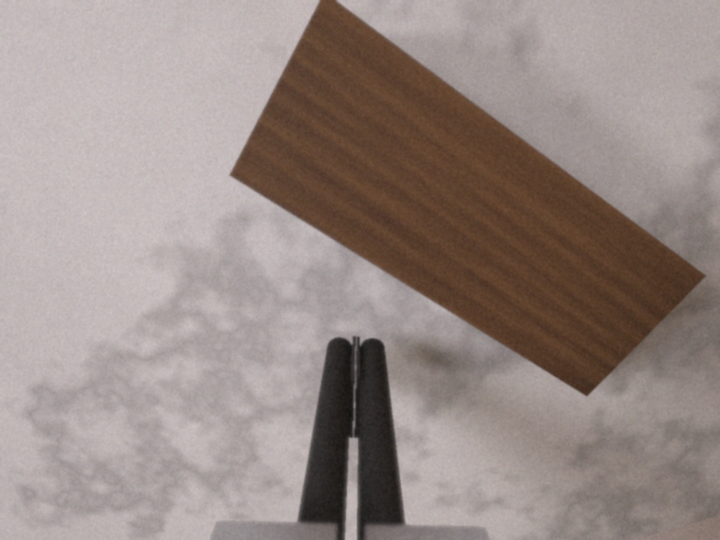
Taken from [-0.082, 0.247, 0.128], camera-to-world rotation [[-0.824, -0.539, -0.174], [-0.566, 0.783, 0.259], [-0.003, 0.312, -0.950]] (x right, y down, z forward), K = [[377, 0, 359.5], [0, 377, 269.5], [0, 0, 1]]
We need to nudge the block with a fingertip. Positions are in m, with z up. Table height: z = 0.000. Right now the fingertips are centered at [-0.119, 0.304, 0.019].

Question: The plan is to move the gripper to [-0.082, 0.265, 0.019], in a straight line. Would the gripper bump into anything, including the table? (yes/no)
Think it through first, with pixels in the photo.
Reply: Path of the gripper's tip: [355, 364] to [326, 200]
Height above the table: 0.019 m to 0.019 m
After 0.031 m, a finger hits the block at [365, 248].
Answer: yes
